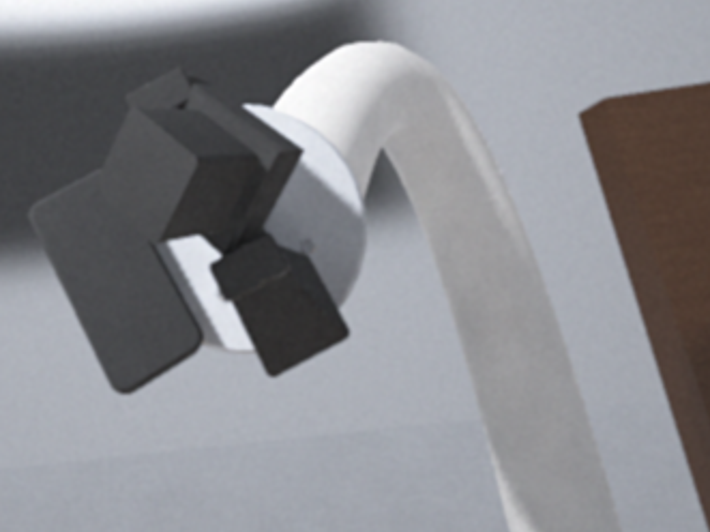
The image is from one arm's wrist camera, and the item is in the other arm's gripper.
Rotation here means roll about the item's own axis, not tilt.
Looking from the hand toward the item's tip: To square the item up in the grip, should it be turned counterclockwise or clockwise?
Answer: Counterclockwise
